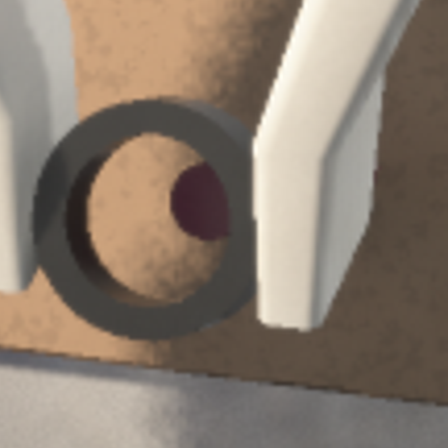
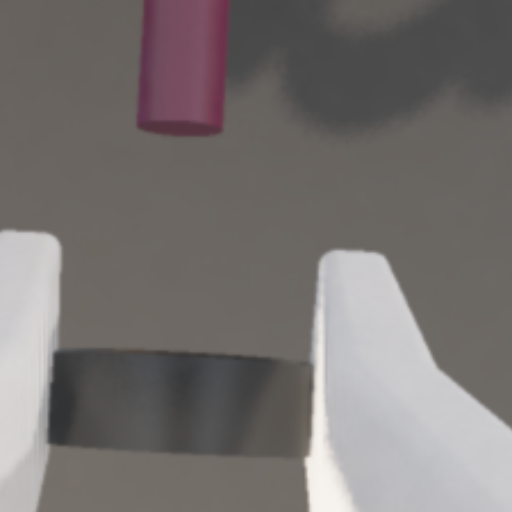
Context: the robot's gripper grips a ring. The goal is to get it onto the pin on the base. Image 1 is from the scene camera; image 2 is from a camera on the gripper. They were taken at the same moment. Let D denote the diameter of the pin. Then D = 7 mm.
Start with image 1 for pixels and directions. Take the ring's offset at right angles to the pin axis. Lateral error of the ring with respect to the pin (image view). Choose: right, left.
Right
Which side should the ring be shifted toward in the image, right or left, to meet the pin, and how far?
Left, 1.3 mm
